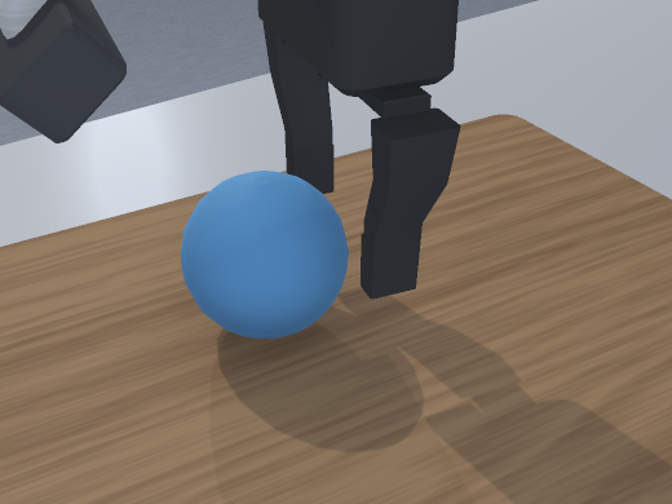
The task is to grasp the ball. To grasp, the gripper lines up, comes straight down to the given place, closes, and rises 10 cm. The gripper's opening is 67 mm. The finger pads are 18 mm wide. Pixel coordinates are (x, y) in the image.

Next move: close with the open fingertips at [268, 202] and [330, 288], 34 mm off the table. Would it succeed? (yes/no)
yes
